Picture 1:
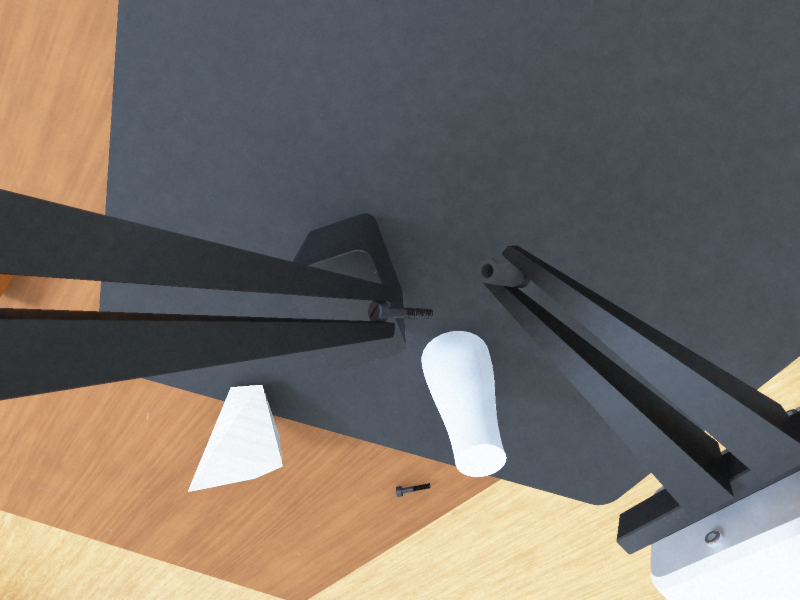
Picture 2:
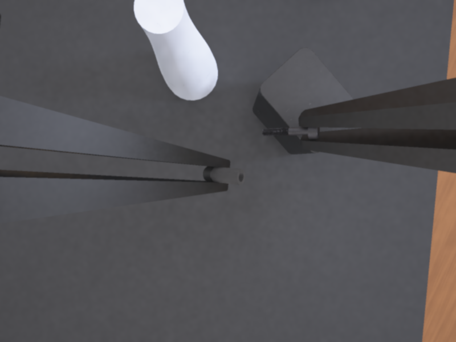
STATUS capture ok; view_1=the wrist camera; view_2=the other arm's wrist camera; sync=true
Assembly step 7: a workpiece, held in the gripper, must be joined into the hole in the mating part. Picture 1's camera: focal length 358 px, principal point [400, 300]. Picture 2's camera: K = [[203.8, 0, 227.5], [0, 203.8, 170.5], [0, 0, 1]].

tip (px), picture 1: [430, 313]
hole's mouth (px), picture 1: [487, 270]
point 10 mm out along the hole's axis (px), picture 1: [469, 267]
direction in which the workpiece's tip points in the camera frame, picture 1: [0.76, 0.06, 0.65]
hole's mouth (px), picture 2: [241, 177]
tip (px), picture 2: [263, 132]
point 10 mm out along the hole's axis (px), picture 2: [257, 178]
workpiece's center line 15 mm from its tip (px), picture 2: [291, 131]
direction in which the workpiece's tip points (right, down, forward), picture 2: [-0.84, -0.07, 0.53]
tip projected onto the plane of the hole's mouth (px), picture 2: [246, 132]
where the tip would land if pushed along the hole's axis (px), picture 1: [447, 314]

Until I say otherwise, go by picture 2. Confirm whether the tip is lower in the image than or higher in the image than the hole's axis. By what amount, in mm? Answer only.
25 mm higher

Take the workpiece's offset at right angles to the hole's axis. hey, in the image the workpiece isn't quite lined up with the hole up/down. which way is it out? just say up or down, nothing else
up

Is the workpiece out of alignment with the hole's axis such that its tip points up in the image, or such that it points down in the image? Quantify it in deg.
0.1 degrees down

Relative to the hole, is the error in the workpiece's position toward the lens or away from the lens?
Away from the lens

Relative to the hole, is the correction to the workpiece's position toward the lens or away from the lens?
Toward the lens
